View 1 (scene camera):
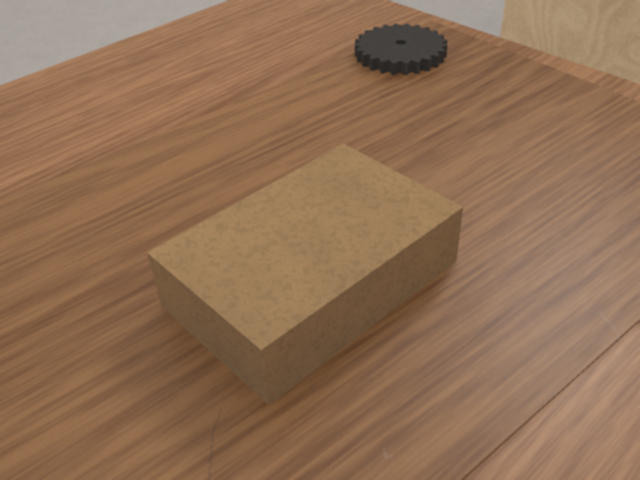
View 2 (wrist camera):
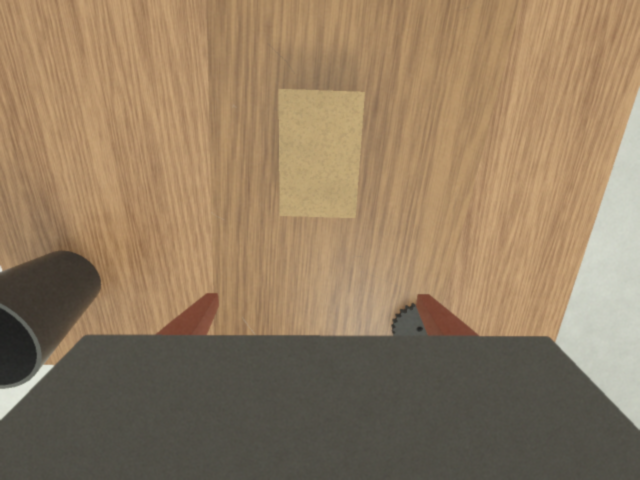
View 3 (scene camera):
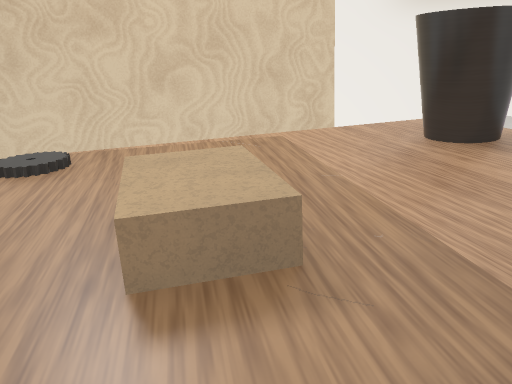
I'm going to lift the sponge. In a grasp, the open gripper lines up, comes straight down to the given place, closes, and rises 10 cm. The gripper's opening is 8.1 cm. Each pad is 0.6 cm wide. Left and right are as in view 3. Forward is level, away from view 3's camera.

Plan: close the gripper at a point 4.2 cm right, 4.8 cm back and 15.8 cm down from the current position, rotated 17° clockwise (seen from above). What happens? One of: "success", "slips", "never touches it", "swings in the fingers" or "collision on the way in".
collision on the way in
